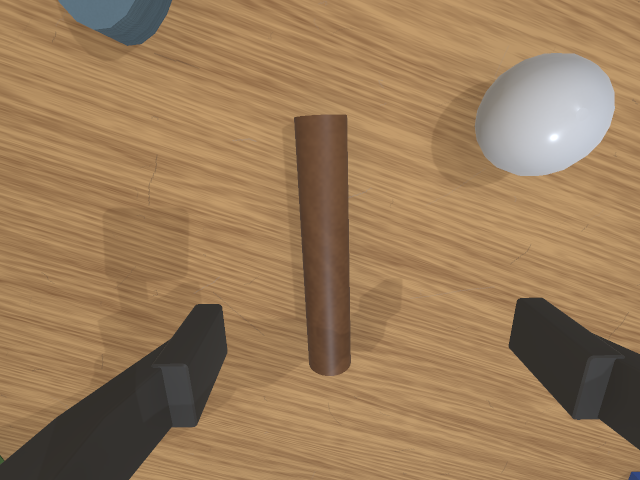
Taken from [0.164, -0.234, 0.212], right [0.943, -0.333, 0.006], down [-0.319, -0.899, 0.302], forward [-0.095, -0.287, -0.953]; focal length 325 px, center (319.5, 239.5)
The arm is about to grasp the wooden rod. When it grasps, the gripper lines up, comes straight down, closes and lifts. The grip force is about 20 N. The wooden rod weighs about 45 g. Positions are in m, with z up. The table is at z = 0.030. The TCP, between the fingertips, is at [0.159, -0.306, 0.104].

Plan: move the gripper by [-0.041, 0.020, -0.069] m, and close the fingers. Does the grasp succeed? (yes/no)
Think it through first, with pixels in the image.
Open fingertips: [178, 253] and [367, 249]
Their height above the table: 0.006 m
Way in: clear.
The fingers overlap it by 0.020 m from their tips.
Width at the pads: 0.025 m
Once gripped, the pads press on it head-on.
Weight: about 45 g
Center of mass: [325, 253], 0.001 m horizontally from the middle of where it's gripped
The pads can hold that.
Answer: yes
